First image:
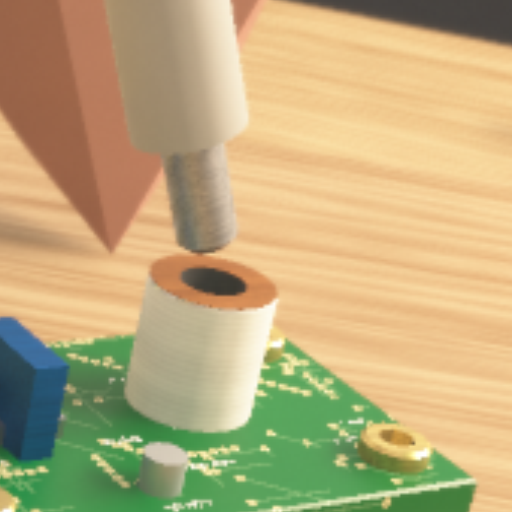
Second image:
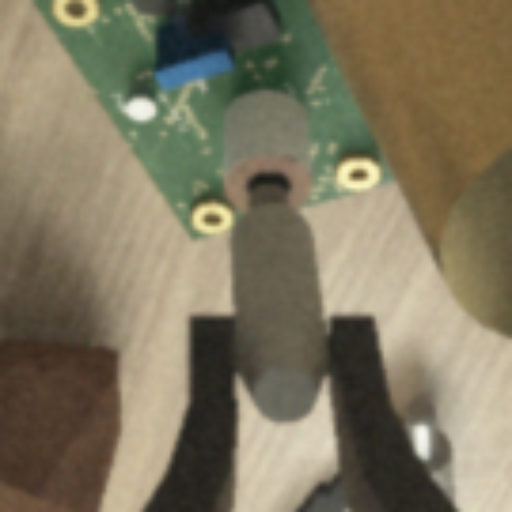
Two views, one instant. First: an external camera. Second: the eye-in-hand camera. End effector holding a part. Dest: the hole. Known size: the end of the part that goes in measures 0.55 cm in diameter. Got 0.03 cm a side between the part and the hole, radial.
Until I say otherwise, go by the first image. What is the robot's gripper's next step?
Tilt the part's tail end 19.7 degrees right and 5.6 degrees away from the camera, pivoting on its leading end. Shift the part 1.1 mm right. Then push it straight in.

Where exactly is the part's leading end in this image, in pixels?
(208, 244)

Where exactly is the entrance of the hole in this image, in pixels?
(213, 281)

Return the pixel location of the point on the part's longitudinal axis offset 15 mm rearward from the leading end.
(181, 85)

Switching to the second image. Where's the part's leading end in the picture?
(268, 200)

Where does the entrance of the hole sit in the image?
(268, 186)

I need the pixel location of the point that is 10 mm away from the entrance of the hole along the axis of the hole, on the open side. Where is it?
(271, 244)

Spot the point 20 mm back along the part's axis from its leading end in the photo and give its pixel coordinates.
(275, 278)

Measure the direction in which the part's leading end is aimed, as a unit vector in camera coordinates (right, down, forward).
[0.00, -0.28, 0.96]

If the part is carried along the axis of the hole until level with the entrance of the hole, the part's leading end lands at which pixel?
(267, 179)

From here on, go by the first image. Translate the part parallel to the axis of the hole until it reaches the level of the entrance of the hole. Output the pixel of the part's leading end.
(200, 281)

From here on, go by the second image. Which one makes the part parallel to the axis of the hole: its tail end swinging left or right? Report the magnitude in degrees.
1.1 degrees left

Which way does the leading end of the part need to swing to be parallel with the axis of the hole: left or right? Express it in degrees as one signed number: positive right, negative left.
1.1
